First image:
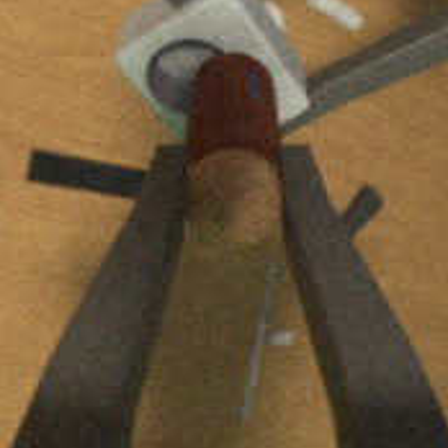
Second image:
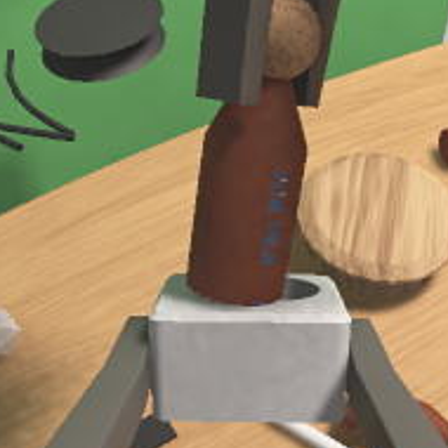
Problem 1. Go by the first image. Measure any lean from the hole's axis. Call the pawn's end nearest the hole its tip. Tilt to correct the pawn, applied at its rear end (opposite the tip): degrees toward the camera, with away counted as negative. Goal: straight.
-8.8°

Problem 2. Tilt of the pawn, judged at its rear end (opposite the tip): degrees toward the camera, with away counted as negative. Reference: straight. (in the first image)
8.8°

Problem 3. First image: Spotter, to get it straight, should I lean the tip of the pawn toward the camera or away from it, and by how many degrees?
Toward the camera, 8.8°

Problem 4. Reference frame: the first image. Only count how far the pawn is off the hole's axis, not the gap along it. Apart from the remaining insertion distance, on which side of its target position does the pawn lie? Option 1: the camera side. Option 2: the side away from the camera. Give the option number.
2

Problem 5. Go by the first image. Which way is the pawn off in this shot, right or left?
It's off to the right.
